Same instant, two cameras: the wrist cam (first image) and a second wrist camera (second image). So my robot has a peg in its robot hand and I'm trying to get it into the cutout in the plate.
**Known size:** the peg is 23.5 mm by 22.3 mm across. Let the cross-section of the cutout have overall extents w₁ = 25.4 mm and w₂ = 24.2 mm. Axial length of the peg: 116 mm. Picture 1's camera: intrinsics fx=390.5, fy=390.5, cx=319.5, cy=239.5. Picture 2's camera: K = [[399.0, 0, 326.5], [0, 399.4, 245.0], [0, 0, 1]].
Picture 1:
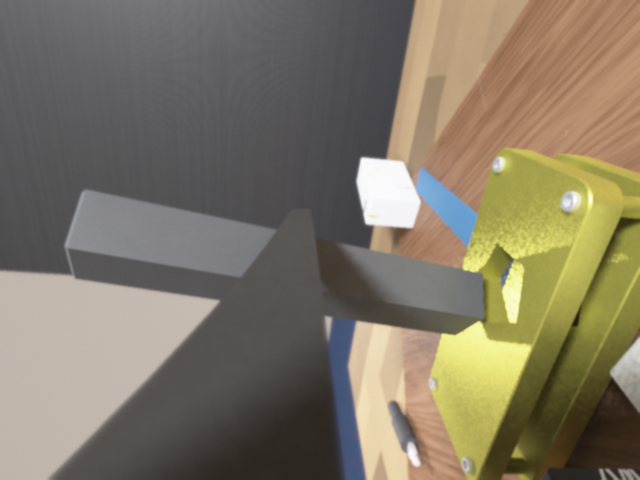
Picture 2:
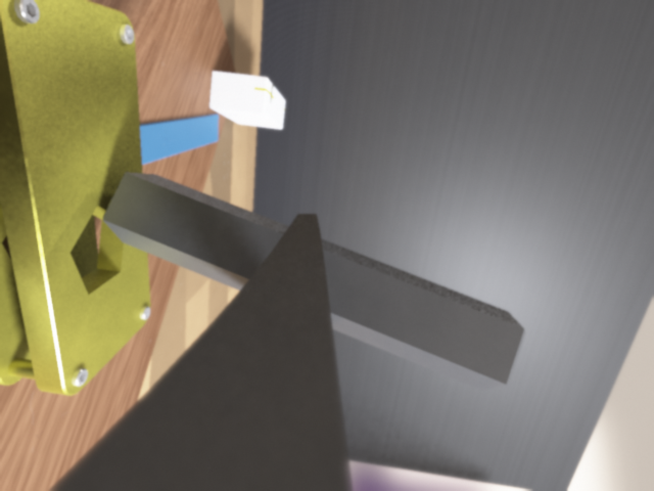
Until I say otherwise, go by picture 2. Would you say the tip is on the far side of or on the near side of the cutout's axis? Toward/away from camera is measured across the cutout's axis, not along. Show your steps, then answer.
Picture 2: tip at (130, 203), cutout at (102, 249)
Picture 1: tip at (464, 300), cutout at (498, 286)
Let g be the gap along the axis, d the offset away from picture 2's camera, and s the offset downward in picture 2
s ≈ -14.6 mm
In picture 2 it looks 5.0 mm out along the axis: 0.85 g + 0.53 d + 0.03 s = 5.0
In picture 1 it looks 5.5 mm across the axis (down is positive): -0.79 d - 0.62 s = 5.5
Solving: g = 3.6 mm, d = 4.5 mm
Answer: Far side

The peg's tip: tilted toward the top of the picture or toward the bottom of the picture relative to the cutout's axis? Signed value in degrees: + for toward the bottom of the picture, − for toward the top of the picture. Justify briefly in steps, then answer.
Tip at (130, 203)
50 mm back along its center line: (281, 264)
If it were straight, that would be at (293, 225)
The difference has a component of 39.8 px toward the bottom of the picture
At about 3.41 px/mm, that's 39.8 / 3.41 = 11.7 mm
Its tail end leans asin(11.7 / 50) = 14° that way, so its tip points toward the top of the picture
Answer: -14

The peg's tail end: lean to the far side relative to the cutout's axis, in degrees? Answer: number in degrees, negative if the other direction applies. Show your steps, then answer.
If it were straight, the peg would be seen about 60° from end-on
It's seen about 58° from end-on
Its tail end leans 60 - 58 = 2° to the near side, so its tip points to the far side
Answer: -2

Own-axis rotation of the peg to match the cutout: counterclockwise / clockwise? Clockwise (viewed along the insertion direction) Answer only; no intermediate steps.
Clockwise

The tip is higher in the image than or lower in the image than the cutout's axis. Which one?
Higher

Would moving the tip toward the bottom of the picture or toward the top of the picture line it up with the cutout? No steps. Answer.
Down
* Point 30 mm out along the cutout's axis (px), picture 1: (403, 279)
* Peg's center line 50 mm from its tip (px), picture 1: (327, 275)
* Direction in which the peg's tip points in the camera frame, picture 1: [0.94, 0.20, 0.29]
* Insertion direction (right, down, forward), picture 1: [0.99, 0.08, 0.09]
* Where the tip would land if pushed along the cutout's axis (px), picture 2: (118, 202)
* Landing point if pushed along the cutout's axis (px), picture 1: (475, 300)

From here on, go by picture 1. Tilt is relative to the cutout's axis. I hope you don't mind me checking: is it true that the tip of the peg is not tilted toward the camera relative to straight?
Yes

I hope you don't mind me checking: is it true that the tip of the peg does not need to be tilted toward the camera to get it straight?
No
